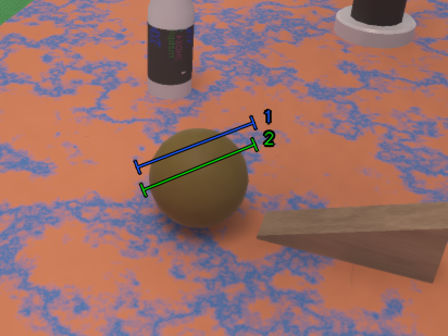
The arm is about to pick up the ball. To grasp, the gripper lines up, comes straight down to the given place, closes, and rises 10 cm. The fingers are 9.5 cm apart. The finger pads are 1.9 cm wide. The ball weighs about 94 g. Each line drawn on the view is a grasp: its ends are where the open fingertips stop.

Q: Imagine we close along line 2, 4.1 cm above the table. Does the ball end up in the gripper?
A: Yes
